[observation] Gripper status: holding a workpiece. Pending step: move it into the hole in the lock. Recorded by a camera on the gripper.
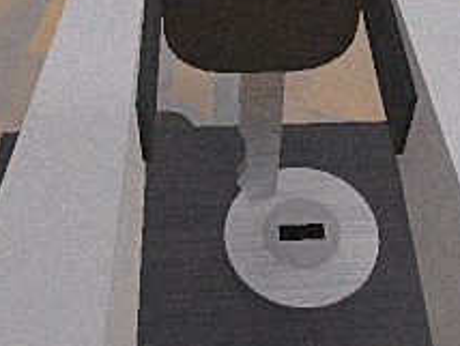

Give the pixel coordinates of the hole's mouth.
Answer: [301, 232]
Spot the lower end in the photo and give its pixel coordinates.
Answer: [254, 198]
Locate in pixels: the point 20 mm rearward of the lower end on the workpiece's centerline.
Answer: [257, 121]
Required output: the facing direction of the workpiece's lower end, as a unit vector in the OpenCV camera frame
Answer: [-0.03, 0.74, 0.67]
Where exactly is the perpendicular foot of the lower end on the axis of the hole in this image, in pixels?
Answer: [303, 216]
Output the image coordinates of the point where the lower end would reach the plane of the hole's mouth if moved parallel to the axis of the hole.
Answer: [253, 214]
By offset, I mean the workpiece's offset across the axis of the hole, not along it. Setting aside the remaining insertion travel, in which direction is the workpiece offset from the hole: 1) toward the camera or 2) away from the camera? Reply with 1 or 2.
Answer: 2
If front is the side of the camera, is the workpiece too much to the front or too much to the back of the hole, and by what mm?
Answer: Too much to the back, 2.6 mm.
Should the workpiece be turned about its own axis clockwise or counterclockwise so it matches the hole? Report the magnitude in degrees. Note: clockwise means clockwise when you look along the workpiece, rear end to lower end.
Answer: 0.0°
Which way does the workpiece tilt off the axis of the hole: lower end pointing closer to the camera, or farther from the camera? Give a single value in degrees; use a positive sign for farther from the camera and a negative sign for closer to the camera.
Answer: 0.0
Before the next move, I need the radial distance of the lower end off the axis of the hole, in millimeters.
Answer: 8.6
